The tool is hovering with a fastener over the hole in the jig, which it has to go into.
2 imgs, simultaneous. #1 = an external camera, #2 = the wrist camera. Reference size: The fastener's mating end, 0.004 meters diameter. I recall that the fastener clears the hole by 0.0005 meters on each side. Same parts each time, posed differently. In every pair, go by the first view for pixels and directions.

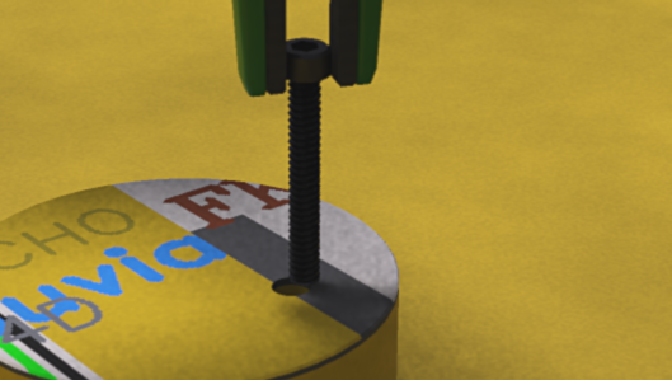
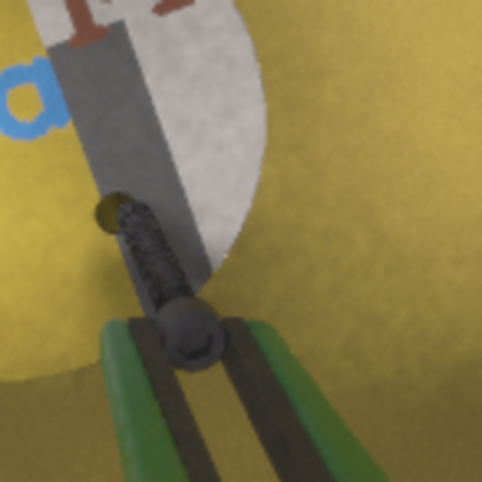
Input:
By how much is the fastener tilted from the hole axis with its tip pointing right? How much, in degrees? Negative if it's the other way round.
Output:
0

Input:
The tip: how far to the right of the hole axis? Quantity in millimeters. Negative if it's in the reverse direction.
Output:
1.6

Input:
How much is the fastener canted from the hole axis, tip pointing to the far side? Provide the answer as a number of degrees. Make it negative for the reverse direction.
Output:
1

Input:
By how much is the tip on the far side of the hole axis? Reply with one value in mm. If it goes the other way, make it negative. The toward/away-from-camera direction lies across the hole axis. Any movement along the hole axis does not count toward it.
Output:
0.5

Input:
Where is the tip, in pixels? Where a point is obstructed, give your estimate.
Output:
(304, 278)

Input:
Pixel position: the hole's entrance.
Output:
(291, 286)

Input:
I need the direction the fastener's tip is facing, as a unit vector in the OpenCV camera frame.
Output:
[-0.03, 0.87, 0.50]

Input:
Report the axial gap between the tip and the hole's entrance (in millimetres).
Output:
0.9 mm

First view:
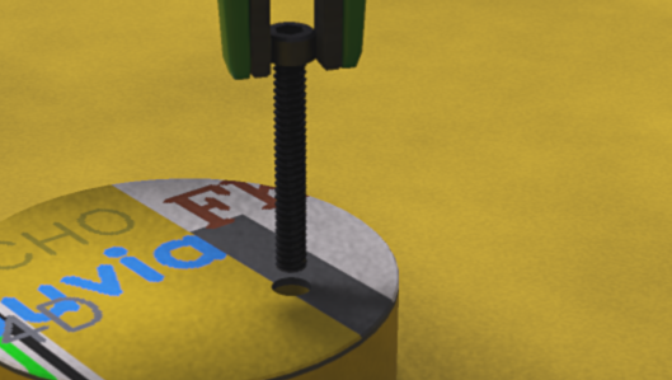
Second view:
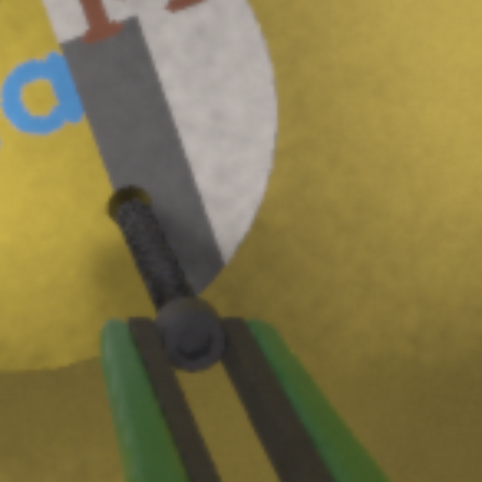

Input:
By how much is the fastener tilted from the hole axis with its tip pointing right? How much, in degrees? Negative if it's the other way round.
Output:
0

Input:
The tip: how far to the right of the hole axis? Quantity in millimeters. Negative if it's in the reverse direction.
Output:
0.0

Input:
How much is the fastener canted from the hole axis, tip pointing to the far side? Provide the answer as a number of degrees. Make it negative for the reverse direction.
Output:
0

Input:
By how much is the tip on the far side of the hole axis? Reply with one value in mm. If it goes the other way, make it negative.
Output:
0.0

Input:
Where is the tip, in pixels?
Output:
(291, 266)

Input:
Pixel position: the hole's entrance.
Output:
(291, 286)

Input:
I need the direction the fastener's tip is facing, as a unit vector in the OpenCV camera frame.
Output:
[-0.02, 0.87, 0.48]

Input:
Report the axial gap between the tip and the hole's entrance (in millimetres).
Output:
2.8 mm

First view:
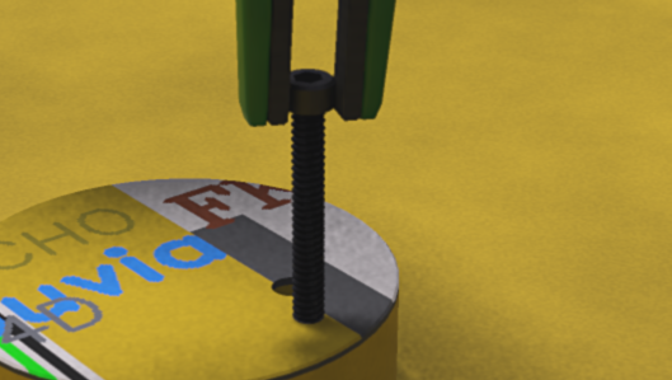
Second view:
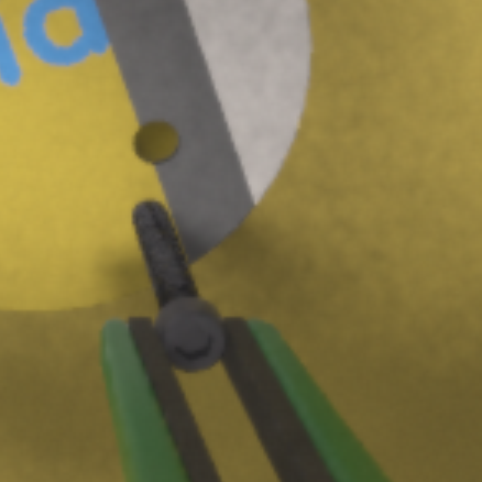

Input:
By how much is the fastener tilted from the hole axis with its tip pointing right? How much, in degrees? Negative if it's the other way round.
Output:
0

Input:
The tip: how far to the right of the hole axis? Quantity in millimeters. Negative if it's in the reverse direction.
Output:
2.1

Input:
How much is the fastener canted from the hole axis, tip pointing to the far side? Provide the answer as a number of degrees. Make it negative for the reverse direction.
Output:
0

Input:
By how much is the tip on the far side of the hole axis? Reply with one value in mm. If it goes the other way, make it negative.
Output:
-8.0

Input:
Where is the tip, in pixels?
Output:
(308, 317)

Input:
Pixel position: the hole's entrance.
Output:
(291, 286)

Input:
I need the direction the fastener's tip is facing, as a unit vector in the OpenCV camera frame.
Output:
[-0.02, 0.87, 0.48]

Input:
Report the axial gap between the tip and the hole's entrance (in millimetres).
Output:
0.2 mm

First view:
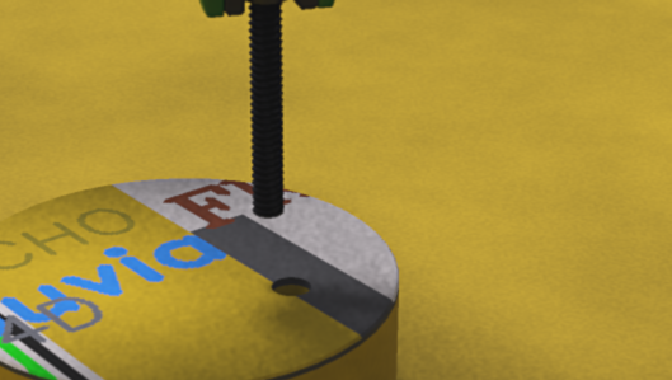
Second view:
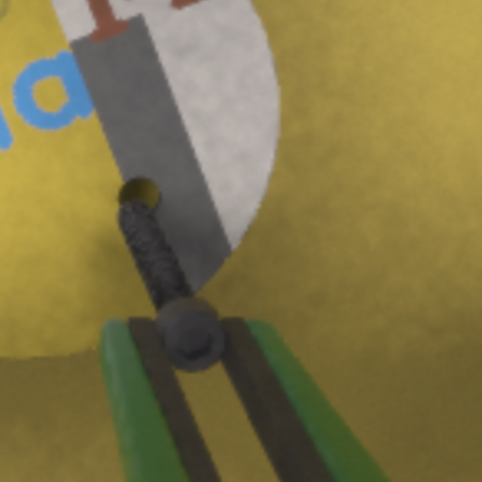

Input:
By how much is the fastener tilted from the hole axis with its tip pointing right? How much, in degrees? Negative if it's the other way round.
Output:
0

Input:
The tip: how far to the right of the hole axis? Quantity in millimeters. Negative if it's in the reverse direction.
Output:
-2.7

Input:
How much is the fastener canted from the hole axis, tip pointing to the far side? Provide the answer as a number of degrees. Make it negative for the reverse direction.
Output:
0

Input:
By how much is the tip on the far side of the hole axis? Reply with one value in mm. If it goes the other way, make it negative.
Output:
0.9

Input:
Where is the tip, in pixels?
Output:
(268, 212)

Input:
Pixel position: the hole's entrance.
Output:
(291, 286)

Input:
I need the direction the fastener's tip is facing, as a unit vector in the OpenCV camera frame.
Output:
[-0.02, 0.87, 0.48]

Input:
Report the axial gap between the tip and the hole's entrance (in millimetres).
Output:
9.8 mm

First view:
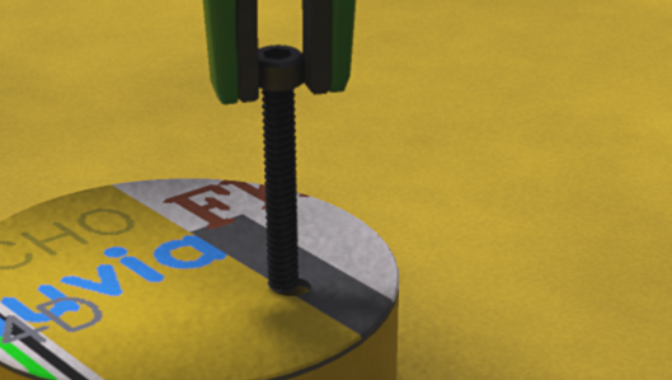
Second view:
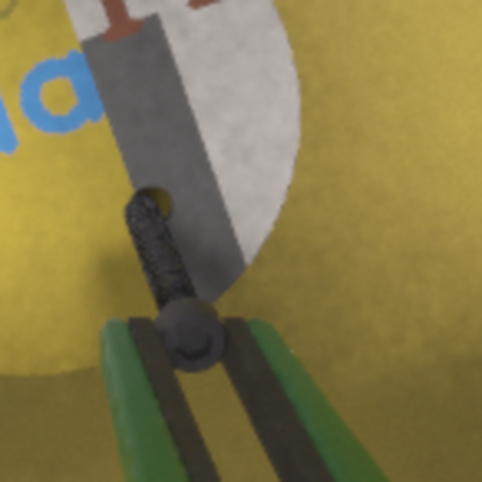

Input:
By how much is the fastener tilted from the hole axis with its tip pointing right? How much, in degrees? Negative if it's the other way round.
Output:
1

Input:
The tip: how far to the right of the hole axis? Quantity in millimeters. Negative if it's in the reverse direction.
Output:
-1.0

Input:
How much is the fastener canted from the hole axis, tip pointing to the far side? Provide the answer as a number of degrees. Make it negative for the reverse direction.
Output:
2

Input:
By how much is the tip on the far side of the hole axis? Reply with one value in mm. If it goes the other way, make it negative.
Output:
-0.6

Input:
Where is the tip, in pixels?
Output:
(283, 284)

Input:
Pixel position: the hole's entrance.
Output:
(291, 286)

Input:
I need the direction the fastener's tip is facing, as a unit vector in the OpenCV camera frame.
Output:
[-0.01, 0.86, 0.52]

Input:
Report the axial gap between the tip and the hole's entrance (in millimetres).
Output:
0.5 mm
